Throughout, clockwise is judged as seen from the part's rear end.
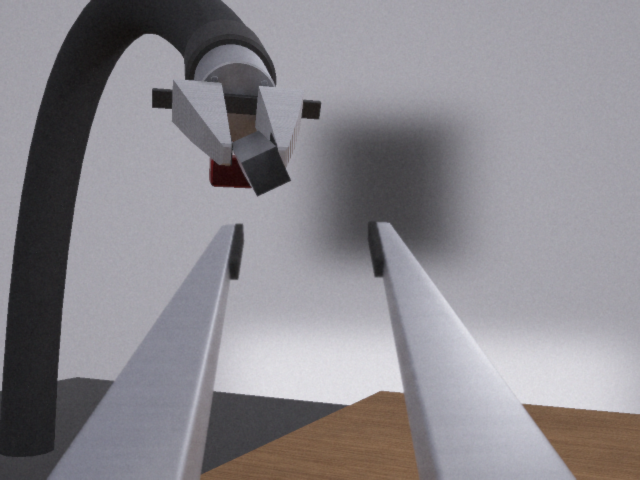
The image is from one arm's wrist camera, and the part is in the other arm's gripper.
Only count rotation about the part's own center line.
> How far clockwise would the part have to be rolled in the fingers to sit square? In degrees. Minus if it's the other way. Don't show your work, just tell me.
-28.3

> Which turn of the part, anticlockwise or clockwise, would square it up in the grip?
anticlockwise
